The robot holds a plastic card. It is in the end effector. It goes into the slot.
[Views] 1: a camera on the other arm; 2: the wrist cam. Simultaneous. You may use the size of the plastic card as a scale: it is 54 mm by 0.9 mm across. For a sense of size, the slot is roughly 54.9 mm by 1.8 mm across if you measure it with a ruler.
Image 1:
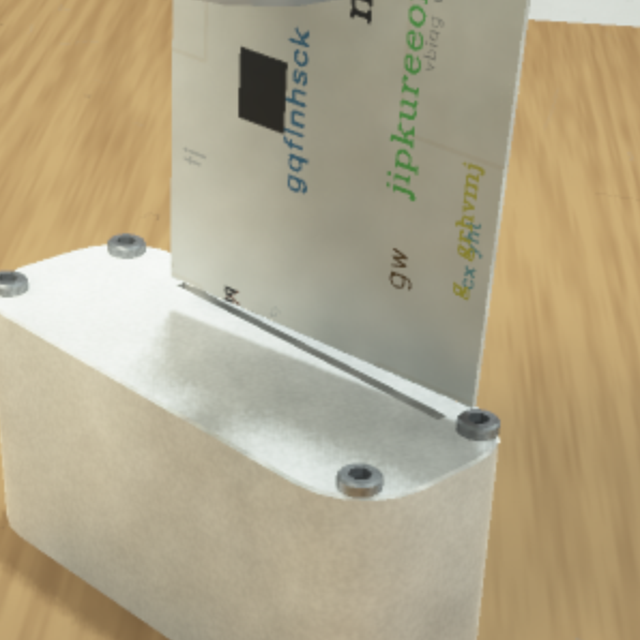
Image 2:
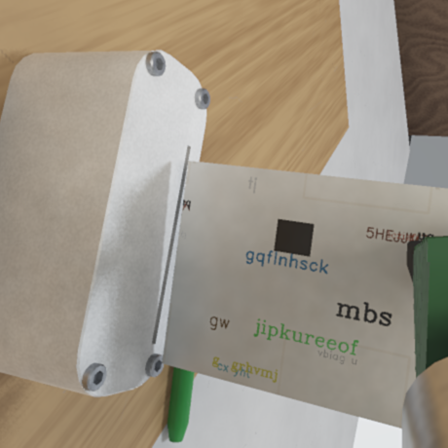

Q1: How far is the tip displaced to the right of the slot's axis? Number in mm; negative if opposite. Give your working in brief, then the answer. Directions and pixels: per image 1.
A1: Tip at (316,339), slot at (303,346)
Gap along the axis ≈ 4.0 mm
Pushed straight in, it lands at (315,364)
Its miss has a component of 12.0 px to the right
Scale that way ≈ 6.98 px/mm
Offset = 12.0 / 6.98 = 1.7 mm
So: 1.7

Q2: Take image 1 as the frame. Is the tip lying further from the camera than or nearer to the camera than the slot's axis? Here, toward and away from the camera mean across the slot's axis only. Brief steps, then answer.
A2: Image 1: tip at (316,339), slot at (303,346)
Image 2: tip at (175,261), slot at (171,242)
Let g be the gap along the axis, d the offset away from image 1's camera, and s the offset to the right in image 1
s ≈ 1.7 mm
In image 1 it looks 1.1 mm out along the axis: 0.89 g + 0.45 d = 1.1
In image 2 it looks 5.0 mm across the axis (down is positive): -0.68 d + 0.73 s = 5.0
Solving: g = 4.0 mm, d = -5.5 mm
So: Nearer

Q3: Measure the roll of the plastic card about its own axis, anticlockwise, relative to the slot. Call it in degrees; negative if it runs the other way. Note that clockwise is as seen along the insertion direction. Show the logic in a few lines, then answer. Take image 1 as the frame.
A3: Across its tip, its midline runs from (179,279) to (465,404)
Matched to the slot, that would run from (197,272) to (448,413)
So it's rolled about 8° anticlockwise
So: 8

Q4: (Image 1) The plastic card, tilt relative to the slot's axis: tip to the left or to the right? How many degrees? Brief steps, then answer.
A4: Tip at (316,339)
30 mm back along its center line: (329,133)
If it were straight, that would be at (323,130)
The difference has a component of 6.1 px to the right
At about 7.69 px/mm, that's 6.1 / 7.69 = 0.8 mm
Its tail end leans asin(0.8 / 30) = 2° that way, so its tip points to the left
So: Left, 2°
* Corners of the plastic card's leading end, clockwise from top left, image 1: (177,280), (181,278), (467,403), (463,405)
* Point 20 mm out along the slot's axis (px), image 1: (308,215)
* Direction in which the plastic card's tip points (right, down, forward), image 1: [-0.09, 0.78, 0.62]
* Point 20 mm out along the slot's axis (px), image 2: (237,250)
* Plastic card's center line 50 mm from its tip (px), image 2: (357,296)
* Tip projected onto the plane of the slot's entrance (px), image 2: (163,259)

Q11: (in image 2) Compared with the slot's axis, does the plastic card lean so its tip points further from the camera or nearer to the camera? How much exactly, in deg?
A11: 0°

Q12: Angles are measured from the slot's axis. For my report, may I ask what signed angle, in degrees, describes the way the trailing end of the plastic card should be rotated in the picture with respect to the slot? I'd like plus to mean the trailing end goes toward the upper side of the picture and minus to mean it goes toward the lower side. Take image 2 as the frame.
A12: +2°

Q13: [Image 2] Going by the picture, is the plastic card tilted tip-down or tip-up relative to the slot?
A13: tip-up
